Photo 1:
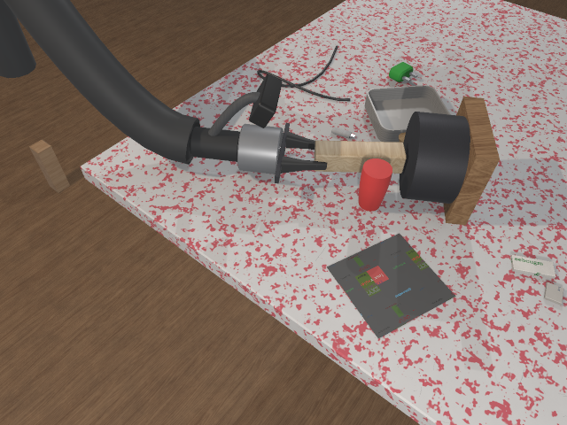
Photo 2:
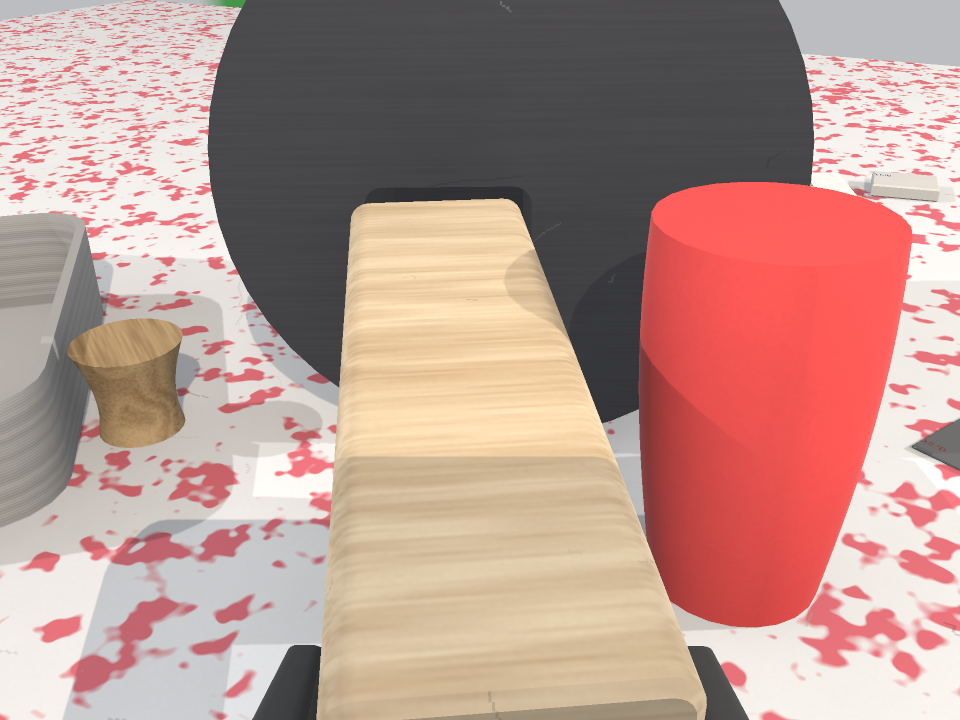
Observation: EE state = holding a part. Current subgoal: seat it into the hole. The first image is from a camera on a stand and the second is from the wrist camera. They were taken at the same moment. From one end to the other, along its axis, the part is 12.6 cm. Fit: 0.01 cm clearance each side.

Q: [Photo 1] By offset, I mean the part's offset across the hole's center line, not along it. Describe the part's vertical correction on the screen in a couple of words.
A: Move it down

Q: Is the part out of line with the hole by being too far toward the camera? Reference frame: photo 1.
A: No

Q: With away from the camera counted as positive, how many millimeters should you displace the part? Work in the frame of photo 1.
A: -2.4 mm

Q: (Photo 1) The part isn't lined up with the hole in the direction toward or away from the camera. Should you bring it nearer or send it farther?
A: Nearer

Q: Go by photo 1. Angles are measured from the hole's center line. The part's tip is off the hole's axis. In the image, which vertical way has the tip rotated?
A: Up

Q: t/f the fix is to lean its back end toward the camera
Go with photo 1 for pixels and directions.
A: false

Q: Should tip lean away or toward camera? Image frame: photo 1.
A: toward
